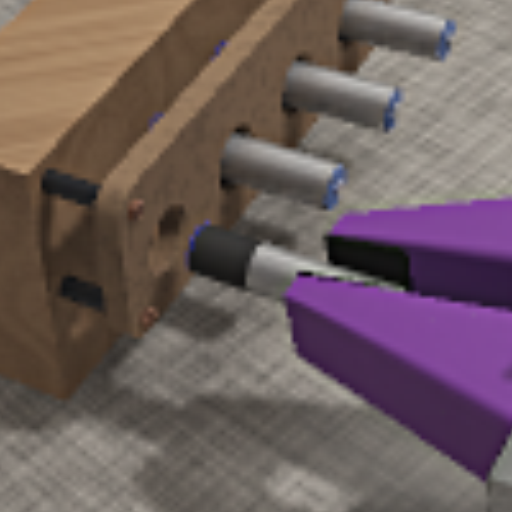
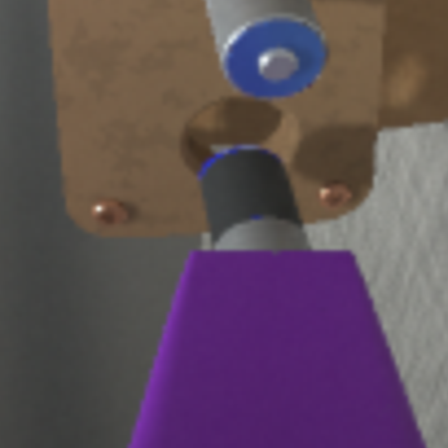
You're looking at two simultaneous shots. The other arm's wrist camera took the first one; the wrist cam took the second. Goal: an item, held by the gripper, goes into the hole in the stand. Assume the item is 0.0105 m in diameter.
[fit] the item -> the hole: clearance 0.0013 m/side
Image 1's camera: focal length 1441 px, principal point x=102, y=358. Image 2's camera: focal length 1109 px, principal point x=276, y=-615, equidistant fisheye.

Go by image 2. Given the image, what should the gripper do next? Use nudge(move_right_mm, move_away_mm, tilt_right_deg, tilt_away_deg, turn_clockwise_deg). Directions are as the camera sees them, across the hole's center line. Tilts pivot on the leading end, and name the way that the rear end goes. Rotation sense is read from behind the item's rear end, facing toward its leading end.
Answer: nudge(0.7, 0.1, 0, 0, 0)
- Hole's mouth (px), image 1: x=168, y=240
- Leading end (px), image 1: x=197, y=247
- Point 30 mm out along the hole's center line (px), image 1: x=298, y=284
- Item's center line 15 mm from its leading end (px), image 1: x=263, y=269
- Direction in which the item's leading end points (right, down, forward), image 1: [-0.84, -0.33, 0.43]
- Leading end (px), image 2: x=242, y=176
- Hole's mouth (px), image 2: x=240, y=141
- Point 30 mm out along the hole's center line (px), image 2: x=283, y=301
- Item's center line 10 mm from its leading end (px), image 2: x=256, y=228
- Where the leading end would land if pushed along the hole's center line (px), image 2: x=234, y=142
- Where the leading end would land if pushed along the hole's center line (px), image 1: x=167, y=237
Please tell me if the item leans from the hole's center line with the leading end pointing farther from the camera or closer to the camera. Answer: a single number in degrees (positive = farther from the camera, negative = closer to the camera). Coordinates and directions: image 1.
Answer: 0
